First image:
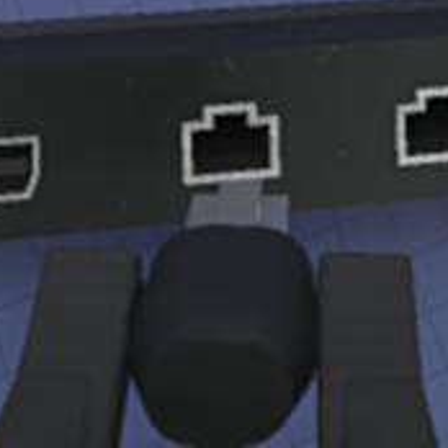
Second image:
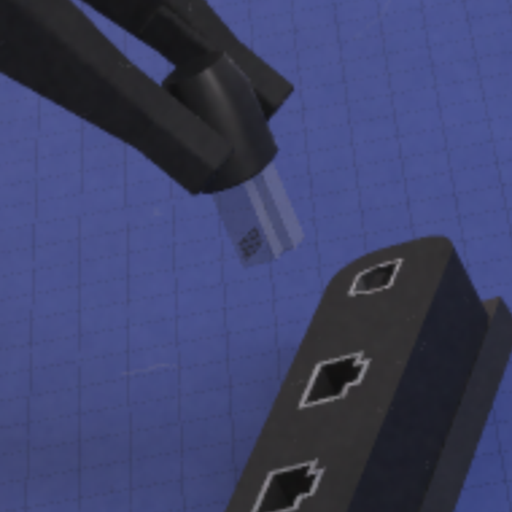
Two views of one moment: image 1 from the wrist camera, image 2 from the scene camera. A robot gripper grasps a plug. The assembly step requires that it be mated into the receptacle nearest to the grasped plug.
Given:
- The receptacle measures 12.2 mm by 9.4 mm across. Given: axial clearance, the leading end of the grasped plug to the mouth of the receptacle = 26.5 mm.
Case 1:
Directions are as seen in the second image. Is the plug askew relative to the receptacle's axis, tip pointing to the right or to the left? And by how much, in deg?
Left, 4°
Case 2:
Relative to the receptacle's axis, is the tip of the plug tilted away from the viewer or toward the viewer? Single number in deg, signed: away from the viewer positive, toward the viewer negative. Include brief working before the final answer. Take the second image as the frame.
Tip at (272, 250)
30 mm back along its center line: (203, 92)
If it were straight, that would be at (195, 103)
The difference has a component of 8.3 px away from the viewer
At about 2.1 px/mm, that's 8.3 / 2.1 = 4.0 mm
Its back end leans asin(4.0 / 30) = 8° that way, so its tip points toward the viewer
=> -8
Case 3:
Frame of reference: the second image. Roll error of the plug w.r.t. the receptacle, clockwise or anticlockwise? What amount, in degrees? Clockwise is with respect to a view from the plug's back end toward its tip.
Clockwise, 3°
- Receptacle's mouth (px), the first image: (231, 149)
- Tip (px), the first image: (240, 220)
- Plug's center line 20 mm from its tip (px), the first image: (229, 306)
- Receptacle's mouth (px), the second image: (330, 380)
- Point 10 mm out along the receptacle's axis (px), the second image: (306, 333)
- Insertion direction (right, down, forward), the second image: [0.40, 0.81, 0.43]
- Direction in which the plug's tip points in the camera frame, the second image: [0.36, 0.88, 0.30]
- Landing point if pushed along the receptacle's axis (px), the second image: (337, 375)
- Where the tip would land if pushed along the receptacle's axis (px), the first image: (224, 143)
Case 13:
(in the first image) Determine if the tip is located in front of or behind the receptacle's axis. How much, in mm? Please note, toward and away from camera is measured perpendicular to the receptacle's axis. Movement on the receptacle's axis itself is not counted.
In front, 1.2 mm
